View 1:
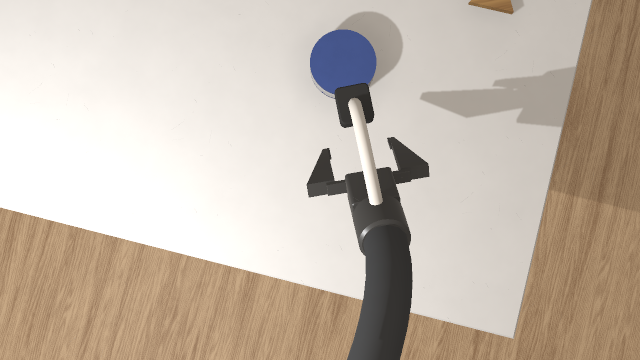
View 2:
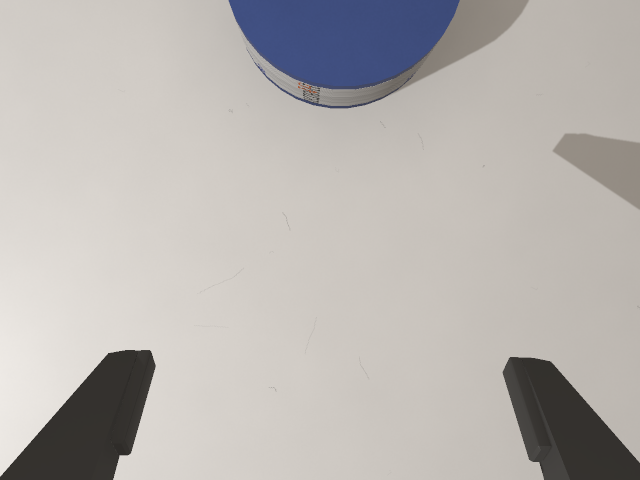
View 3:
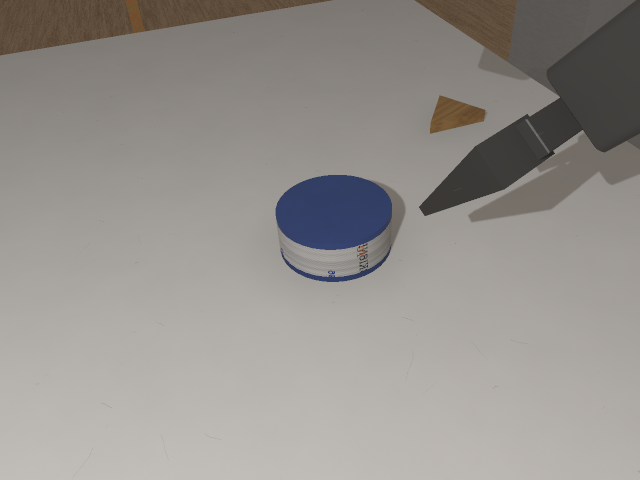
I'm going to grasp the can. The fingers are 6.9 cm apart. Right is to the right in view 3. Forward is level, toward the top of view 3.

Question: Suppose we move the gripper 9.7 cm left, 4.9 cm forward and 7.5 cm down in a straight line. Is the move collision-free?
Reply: Yes
